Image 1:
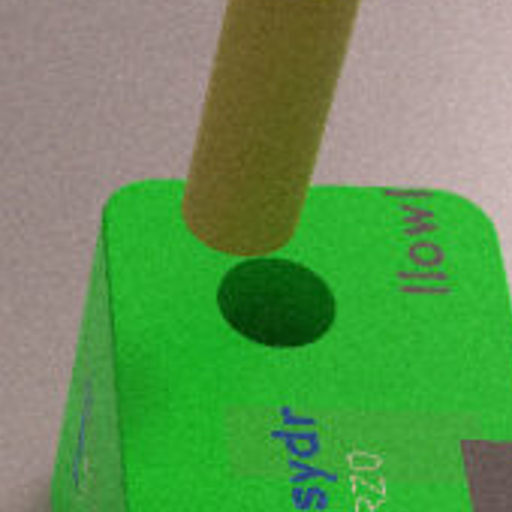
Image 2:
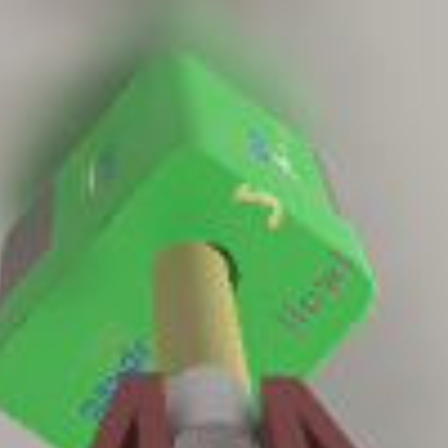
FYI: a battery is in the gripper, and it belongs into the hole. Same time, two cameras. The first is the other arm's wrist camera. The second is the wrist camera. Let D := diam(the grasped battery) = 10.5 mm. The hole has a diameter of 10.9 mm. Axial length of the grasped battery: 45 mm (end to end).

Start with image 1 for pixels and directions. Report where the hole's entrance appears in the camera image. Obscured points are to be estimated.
(276, 302)
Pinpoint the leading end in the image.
(239, 215)
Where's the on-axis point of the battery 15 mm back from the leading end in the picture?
(269, 97)
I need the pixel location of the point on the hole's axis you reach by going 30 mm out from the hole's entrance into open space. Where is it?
(342, 68)
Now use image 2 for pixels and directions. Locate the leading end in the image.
(187, 274)
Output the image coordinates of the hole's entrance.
(199, 277)
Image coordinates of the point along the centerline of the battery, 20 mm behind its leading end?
(197, 350)
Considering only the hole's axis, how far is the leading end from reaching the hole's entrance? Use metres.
0.0090 m
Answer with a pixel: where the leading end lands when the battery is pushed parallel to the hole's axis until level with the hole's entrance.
(183, 245)
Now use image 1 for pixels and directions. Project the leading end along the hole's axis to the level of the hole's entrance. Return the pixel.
(222, 280)
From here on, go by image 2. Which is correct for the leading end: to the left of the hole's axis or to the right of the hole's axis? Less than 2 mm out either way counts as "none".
none
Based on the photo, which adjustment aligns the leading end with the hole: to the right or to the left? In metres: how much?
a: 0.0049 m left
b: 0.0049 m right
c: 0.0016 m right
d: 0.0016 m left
c
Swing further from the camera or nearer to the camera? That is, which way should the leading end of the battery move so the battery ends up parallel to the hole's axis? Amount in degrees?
0°
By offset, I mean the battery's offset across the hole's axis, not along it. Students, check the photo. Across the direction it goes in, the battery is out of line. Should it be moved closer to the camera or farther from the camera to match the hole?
Farther
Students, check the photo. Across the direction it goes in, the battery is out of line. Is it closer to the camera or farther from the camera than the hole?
Closer
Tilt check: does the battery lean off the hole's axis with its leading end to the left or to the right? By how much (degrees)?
0°
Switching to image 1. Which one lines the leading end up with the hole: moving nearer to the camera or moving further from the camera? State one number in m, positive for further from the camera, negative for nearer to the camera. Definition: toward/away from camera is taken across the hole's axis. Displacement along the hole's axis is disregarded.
-0.0009
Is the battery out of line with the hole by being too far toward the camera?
No
